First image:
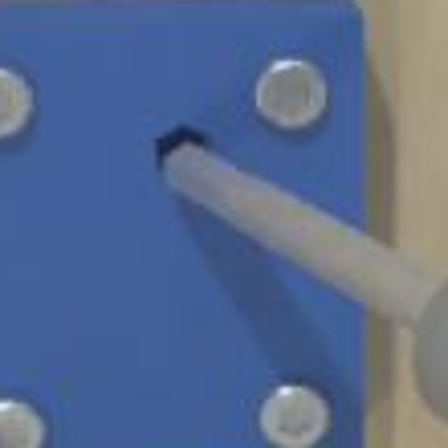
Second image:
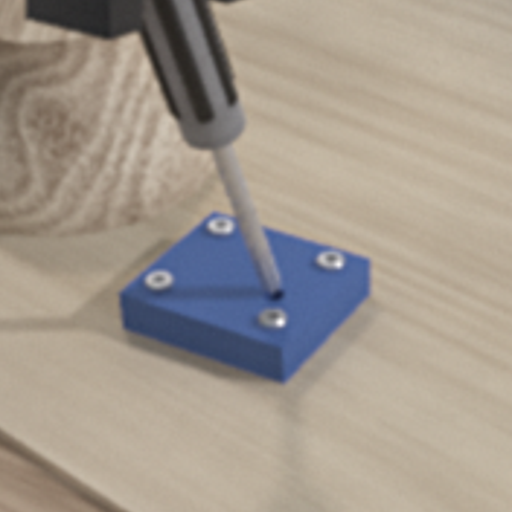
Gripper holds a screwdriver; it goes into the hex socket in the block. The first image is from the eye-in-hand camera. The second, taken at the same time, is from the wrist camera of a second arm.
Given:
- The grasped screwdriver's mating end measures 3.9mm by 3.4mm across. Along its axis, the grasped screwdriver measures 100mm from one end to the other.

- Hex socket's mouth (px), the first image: (183, 153)
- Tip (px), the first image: (186, 167)
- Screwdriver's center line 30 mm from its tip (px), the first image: (381, 278)
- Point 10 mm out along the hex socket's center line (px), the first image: (196, 191)
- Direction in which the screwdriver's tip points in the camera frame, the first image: [-0.53, -0.27, 0.80]
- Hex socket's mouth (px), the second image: (274, 294)
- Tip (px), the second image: (271, 285)
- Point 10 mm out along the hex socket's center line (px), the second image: (271, 250)
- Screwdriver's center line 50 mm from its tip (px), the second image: (205, 103)
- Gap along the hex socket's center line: 1.9 mm
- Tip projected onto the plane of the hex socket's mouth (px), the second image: (272, 293)
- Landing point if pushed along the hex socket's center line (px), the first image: (183, 160)
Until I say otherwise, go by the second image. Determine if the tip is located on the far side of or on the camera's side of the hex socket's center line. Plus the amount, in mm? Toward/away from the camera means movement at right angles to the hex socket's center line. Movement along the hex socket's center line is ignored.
Far side, 0.3 mm
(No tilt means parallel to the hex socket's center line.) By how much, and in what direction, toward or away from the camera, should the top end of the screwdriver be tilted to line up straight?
16° away from the camera
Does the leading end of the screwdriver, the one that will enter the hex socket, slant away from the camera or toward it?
away
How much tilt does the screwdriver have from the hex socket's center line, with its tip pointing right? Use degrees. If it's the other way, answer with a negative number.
11
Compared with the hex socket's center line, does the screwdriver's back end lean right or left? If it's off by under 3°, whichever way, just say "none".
Left
